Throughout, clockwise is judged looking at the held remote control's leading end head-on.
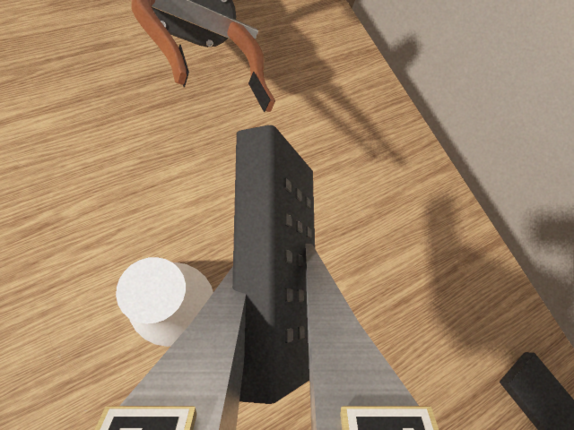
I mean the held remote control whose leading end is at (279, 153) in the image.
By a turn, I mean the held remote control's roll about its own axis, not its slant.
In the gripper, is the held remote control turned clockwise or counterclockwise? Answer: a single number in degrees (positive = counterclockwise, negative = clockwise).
-20
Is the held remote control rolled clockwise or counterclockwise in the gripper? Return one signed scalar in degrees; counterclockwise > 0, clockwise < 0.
-20
